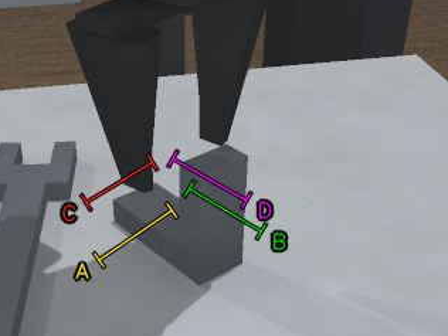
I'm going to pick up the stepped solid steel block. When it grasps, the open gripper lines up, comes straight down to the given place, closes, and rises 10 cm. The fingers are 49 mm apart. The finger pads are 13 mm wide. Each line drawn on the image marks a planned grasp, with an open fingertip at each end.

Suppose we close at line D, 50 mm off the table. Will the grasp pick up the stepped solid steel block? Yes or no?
Yes
